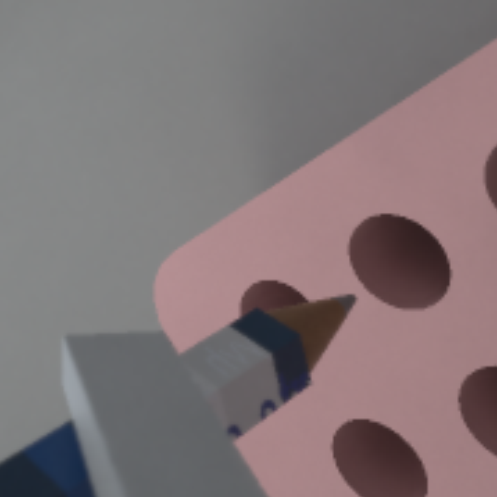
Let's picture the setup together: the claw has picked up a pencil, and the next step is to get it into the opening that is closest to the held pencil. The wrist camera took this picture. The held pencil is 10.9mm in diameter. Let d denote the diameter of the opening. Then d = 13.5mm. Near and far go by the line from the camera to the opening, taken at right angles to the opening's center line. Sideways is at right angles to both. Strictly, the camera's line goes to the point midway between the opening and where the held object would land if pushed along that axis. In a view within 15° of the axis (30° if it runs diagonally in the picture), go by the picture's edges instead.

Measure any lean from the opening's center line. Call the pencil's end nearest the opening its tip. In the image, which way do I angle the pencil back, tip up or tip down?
Tip up
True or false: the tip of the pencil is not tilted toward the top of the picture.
True
